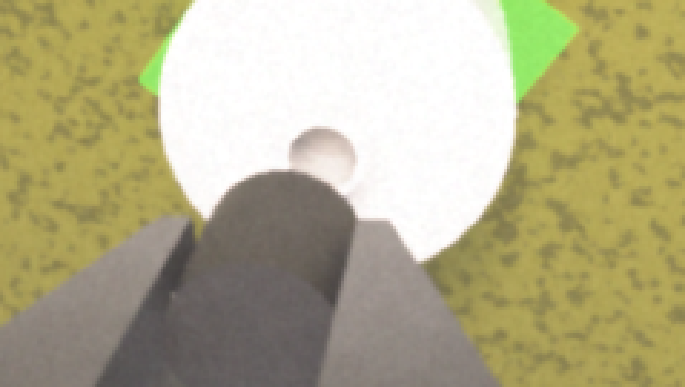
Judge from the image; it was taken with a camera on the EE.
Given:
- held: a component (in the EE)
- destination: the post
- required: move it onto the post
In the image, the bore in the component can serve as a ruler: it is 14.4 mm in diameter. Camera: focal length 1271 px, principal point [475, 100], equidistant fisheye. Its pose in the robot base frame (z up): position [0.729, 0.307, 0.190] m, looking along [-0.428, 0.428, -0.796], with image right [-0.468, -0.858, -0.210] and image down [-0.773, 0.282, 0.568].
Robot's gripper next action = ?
Move the component 1.5 mm right and 4.5 mm to the far side. Then guide it straight on.
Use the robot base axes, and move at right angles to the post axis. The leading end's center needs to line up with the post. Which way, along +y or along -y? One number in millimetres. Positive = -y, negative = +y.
-2.0
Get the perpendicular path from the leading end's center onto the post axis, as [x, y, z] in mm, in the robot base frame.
[-4.2, 2.0, 1.3]
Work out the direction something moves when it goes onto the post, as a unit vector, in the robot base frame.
[-0.14, 0.31, -0.94]
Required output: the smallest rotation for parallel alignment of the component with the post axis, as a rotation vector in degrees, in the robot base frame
[0, 0, 0]
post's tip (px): [322, 159]
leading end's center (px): [285, 241]
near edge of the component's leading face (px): [306, 171]
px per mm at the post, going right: 6.7
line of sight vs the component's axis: 27.3°
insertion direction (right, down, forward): [0.00, -0.34, 0.94]
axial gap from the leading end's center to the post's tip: 37.9 mm
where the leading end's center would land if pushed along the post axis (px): [321, 129]
